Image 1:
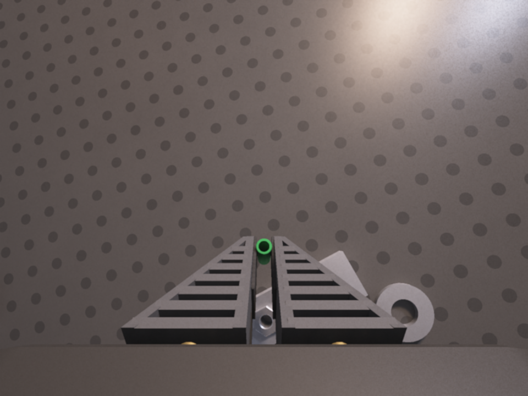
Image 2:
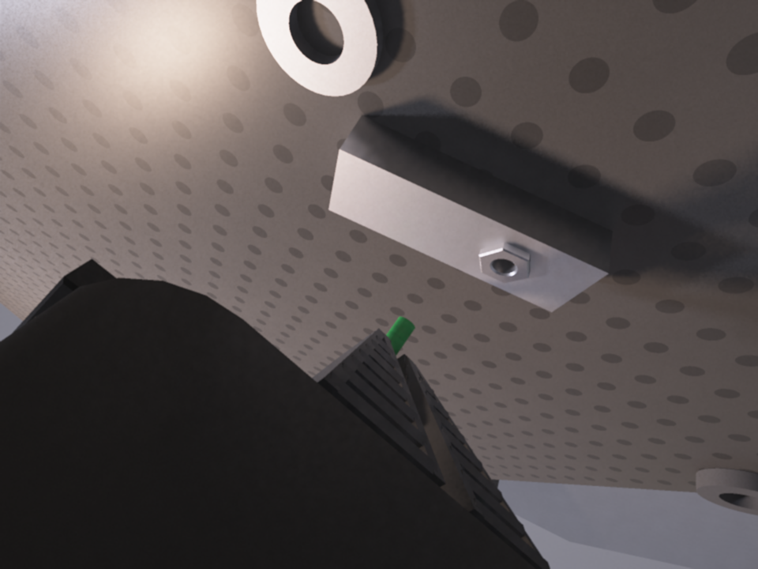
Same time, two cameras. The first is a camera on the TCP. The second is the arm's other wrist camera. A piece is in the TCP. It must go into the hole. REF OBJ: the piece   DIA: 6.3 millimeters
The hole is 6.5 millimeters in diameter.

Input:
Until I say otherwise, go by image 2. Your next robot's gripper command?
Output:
Swing the piece's rear end 13 degrees right and 4 degrees closer to the camera, pivoting on its tip. Shift the piece 21.8 mm right and 24.7 mm closer to the camera. Then slide it straight in.
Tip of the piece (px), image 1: (263, 258)
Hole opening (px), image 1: (266, 321)
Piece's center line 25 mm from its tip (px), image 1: (263, 248)
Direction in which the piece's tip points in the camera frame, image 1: [0.00, 0.36, 0.93]
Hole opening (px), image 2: (503, 267)
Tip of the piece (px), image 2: (406, 322)
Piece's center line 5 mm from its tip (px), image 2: (398, 335)
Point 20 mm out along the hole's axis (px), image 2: (487, 328)
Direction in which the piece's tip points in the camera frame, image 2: [0.56, -0.73, 0.38]
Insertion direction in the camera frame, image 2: [0.36, -0.79, 0.50]
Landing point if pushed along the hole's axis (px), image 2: (419, 289)
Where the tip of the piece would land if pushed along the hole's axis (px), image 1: (267, 257)
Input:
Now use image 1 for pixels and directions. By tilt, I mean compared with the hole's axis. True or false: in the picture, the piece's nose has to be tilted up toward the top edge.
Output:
True
